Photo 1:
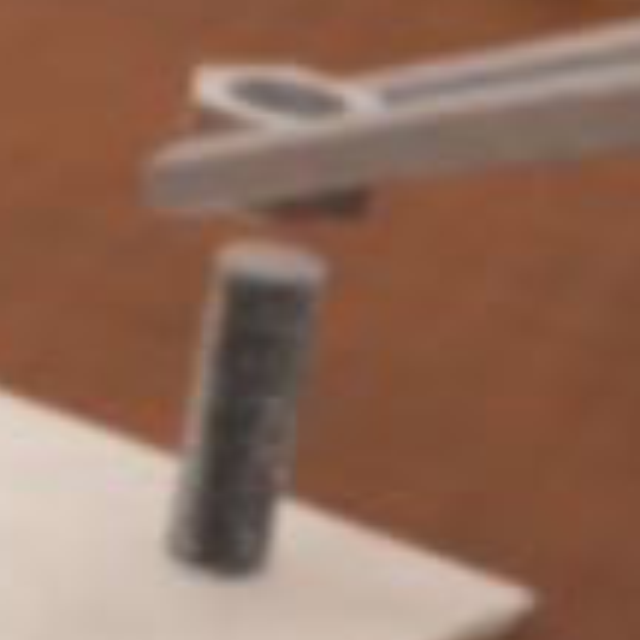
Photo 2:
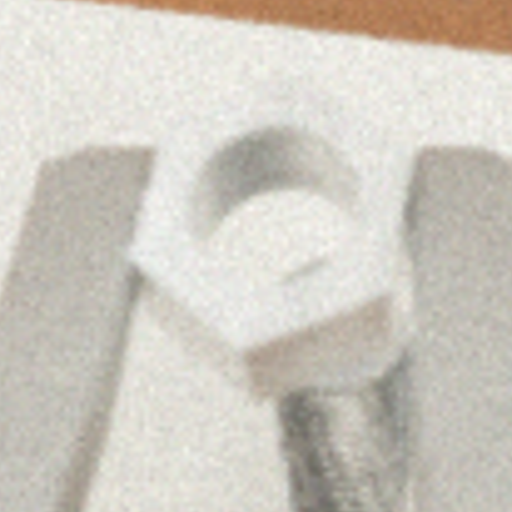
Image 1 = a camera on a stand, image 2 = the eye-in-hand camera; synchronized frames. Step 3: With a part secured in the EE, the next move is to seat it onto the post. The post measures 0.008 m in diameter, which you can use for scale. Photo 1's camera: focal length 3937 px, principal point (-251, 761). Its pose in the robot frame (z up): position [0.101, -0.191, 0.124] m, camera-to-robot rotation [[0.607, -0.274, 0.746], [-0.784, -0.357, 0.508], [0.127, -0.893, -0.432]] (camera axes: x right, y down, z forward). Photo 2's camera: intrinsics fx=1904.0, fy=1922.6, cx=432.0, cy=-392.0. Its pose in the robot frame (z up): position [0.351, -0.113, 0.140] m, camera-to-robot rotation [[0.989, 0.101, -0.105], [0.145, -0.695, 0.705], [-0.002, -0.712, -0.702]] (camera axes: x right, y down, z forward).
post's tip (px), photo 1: (272, 259)
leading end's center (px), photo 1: (270, 192)
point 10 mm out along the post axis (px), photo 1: (299, 122)
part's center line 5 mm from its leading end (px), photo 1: (283, 122)
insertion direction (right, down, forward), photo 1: [-0.13, 0.89, 0.43]
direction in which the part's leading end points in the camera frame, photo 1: [-0.12, 0.88, 0.45]
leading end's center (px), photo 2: (284, 267)
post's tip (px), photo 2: (334, 320)
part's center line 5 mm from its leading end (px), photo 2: (276, 221)
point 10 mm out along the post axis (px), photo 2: (326, 229)
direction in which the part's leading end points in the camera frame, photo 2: [0.02, 0.71, 0.71]
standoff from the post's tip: 5.4 mm
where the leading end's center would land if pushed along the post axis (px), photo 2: (290, 315)
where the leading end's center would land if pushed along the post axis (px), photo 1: (255, 266)
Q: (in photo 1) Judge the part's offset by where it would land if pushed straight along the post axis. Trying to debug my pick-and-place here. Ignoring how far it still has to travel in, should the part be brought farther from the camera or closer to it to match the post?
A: Farther
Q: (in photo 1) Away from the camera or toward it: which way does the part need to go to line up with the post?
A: away
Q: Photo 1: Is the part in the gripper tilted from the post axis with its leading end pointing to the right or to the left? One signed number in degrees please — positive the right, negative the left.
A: 0
